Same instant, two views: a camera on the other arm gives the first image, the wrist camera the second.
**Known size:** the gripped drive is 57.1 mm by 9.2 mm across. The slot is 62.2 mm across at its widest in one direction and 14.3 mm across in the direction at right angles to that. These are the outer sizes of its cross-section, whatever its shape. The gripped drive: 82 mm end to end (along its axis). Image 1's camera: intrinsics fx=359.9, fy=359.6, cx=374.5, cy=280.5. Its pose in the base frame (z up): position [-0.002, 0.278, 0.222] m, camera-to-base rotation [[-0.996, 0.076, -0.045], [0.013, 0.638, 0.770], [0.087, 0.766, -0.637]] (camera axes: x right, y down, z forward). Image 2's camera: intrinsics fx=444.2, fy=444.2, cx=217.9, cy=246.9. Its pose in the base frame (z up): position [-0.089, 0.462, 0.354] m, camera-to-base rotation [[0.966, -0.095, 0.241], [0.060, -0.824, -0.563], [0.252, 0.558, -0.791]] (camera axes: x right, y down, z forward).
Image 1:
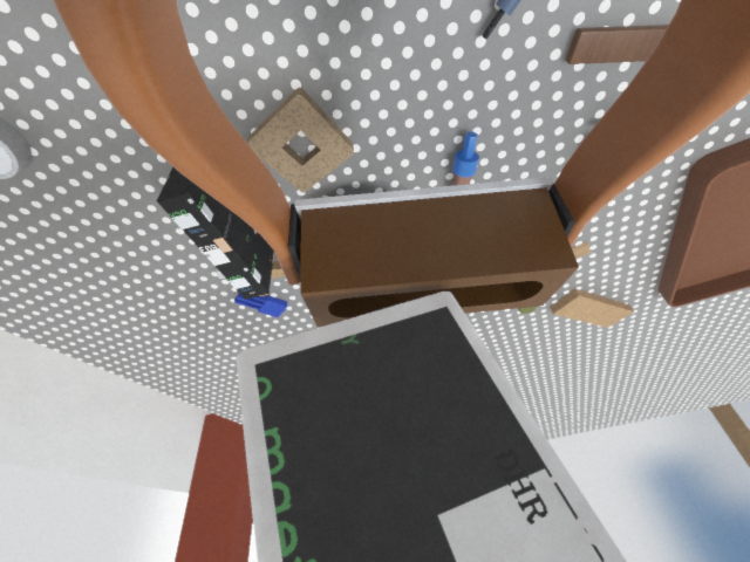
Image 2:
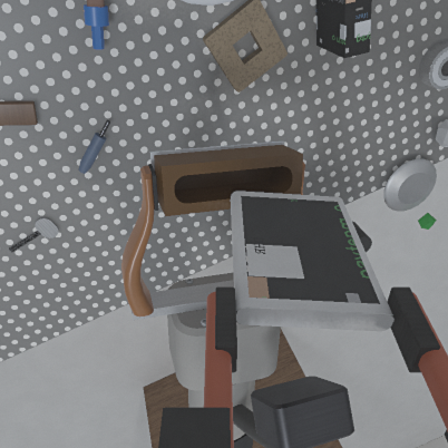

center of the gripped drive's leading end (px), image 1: (351, 328)
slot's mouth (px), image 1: (434, 300)
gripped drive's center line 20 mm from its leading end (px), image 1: (377, 398)
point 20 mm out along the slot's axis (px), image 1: (447, 368)
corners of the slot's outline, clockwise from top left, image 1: (325, 300), (549, 279), (531, 300), (332, 319)
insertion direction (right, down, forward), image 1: [-0.09, -0.88, 0.47]
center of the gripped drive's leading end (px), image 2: (286, 201)
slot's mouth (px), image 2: (235, 184)
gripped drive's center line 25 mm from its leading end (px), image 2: (293, 229)
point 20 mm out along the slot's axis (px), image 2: (247, 195)
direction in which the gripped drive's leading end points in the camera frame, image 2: [0.00, -0.60, 0.80]
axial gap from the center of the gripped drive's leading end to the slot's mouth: 9.5 mm
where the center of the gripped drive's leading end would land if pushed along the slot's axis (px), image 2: (279, 196)
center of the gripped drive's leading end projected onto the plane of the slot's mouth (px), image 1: (349, 295)
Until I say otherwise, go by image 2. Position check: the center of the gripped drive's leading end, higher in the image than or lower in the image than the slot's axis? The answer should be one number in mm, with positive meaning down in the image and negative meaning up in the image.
+8.0
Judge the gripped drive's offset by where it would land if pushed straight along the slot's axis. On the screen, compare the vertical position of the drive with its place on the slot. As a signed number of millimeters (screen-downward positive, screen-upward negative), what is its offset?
+8.0 mm
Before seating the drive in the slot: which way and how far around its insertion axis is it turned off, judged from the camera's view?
clockwise 4°
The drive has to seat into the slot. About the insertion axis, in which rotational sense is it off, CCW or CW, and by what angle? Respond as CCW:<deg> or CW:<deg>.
CW:4
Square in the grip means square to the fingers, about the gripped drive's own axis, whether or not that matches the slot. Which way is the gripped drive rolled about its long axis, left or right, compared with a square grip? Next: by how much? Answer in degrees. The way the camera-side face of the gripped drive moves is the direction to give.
4° right
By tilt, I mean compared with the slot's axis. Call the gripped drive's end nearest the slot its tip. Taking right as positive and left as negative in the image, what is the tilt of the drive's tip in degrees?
15°
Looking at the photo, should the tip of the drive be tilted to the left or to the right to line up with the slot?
To the left.
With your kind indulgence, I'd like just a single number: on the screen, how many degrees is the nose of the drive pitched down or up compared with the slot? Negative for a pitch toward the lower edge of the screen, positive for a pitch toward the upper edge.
+14°
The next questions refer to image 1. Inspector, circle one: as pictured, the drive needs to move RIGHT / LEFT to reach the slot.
Right
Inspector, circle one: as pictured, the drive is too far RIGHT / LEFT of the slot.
Left
